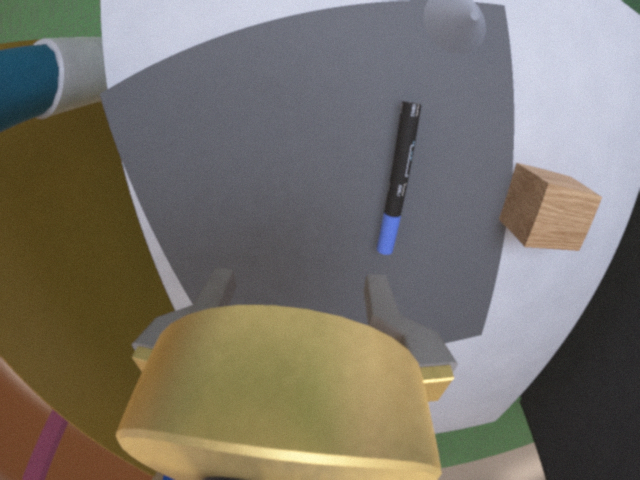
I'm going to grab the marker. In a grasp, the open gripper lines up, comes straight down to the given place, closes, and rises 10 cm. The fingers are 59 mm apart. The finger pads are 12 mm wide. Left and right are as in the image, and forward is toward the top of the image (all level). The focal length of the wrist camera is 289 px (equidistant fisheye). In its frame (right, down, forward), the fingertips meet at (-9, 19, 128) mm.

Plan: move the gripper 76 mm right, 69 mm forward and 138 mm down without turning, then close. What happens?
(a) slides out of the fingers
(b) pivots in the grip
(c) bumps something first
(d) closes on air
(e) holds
e
